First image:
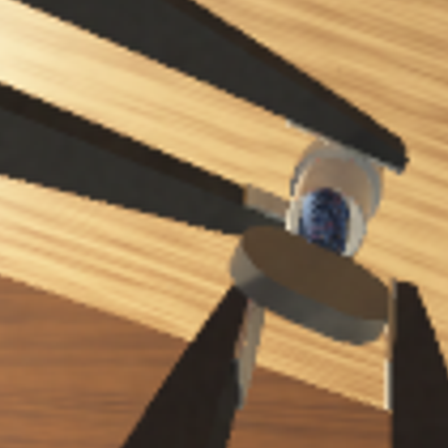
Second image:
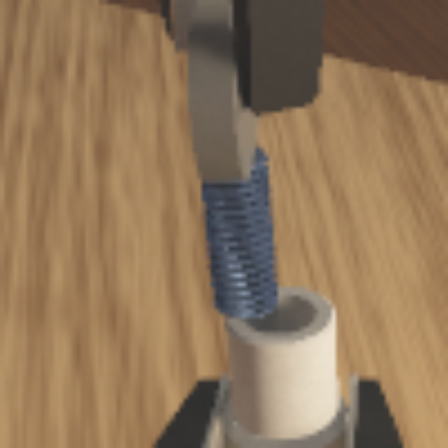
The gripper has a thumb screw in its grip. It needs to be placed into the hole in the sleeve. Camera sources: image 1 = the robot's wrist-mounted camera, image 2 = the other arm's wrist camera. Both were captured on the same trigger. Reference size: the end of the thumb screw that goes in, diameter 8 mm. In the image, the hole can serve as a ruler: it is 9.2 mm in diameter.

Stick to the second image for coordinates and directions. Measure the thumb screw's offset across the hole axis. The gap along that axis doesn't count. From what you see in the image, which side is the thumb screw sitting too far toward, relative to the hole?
The left
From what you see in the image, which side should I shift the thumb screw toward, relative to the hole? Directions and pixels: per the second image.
The right
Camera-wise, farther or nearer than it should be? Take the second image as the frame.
Nearer
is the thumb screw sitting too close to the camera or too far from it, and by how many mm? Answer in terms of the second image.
too close to the camera, 1.1 mm
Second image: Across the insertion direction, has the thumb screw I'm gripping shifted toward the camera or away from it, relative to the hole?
It has shifted toward the camera.
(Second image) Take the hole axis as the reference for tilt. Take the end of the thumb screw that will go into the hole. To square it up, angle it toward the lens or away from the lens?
Away from the lens
